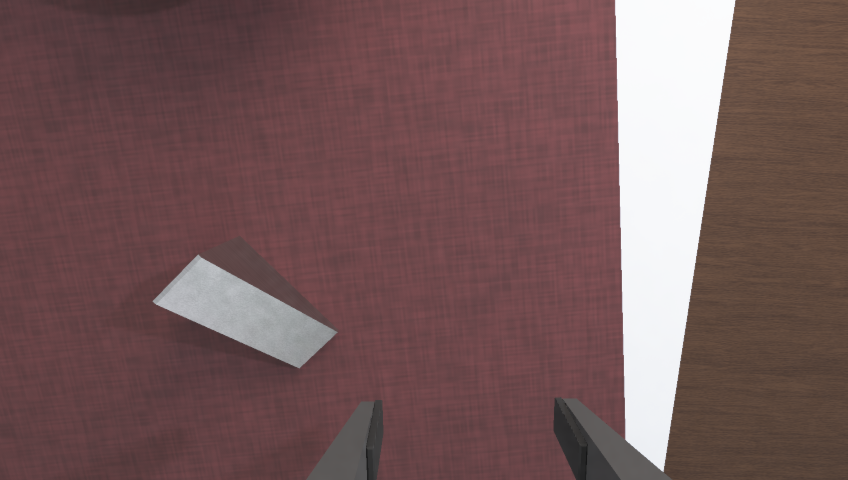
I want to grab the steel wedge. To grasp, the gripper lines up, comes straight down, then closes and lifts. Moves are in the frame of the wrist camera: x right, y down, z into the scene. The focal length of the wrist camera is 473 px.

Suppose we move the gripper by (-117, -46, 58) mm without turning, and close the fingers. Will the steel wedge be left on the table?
Yes.
